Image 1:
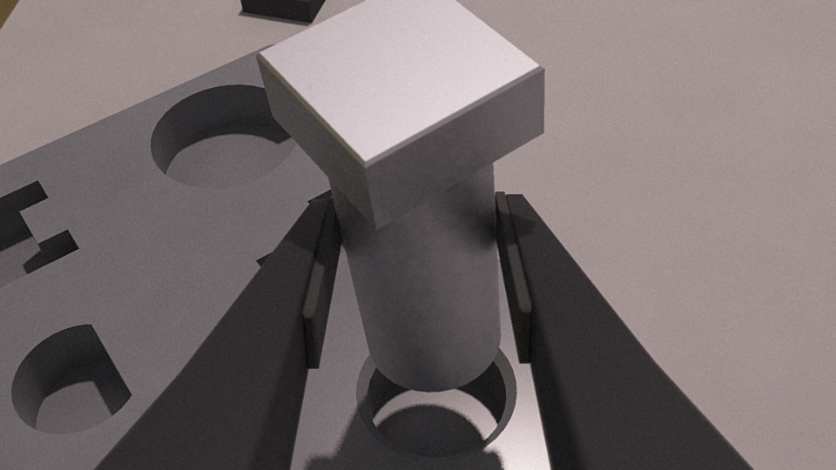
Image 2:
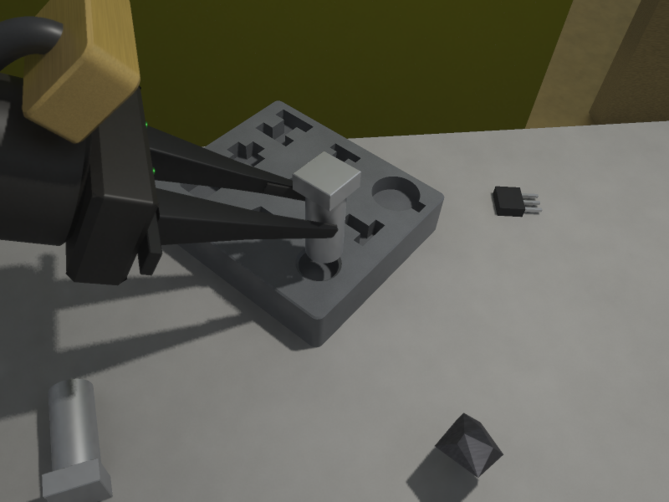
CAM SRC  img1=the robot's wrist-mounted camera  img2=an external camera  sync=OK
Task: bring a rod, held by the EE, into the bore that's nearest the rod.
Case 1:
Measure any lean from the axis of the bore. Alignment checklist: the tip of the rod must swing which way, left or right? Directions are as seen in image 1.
left
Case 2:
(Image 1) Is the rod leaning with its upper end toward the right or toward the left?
Its upper end is leaning toward the left.
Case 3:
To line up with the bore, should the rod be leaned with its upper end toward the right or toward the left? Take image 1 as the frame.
Its upper end should be leaned toward the right.
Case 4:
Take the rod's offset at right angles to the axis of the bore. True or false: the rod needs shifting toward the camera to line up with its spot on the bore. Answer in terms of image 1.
True
